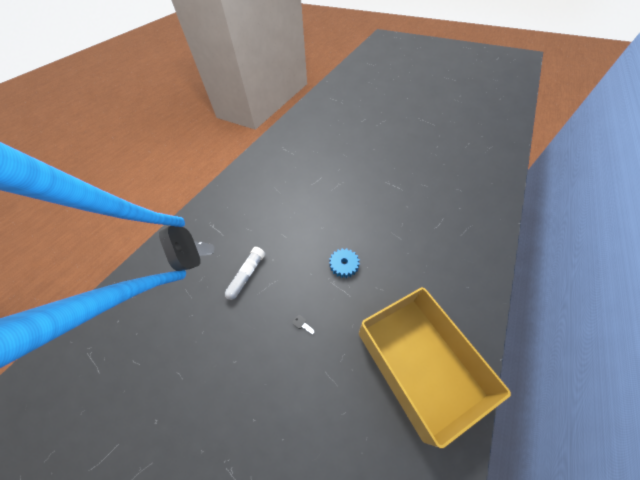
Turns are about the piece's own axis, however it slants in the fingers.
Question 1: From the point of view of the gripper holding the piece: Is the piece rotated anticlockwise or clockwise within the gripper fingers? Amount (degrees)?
19° anticlockwise
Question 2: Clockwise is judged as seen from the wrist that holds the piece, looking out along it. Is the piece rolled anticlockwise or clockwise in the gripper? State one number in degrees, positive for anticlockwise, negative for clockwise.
19
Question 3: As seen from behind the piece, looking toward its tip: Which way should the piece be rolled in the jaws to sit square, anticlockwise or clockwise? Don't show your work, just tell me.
clockwise
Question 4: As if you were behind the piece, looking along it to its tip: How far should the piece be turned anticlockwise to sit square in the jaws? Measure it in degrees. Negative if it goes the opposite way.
-19
